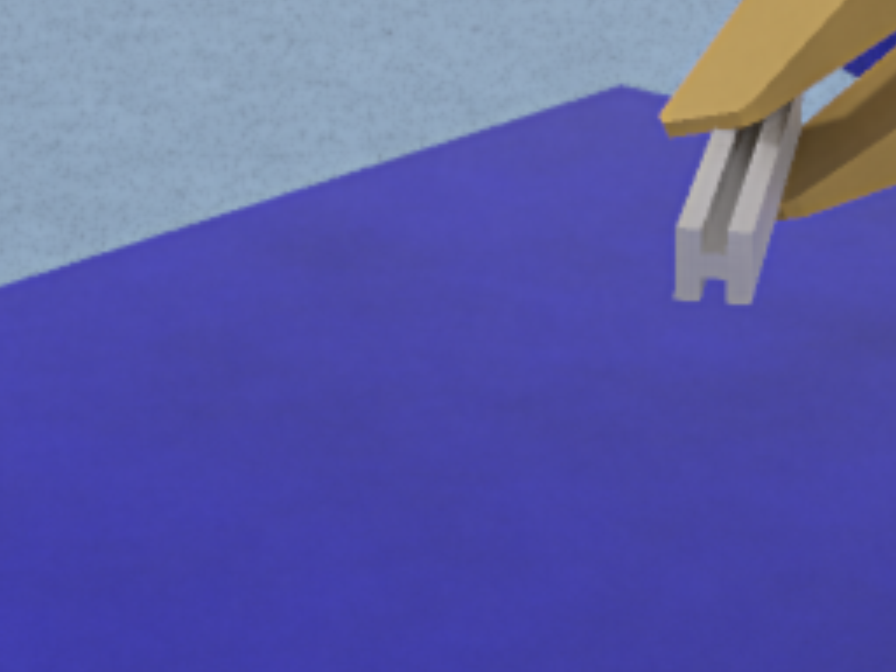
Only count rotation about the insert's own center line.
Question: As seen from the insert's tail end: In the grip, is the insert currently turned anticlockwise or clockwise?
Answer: anticlockwise

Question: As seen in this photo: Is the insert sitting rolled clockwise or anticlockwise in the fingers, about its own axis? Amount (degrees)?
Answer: clockwise, 26°

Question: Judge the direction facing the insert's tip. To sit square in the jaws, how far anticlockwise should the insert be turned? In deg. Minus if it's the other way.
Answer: 26
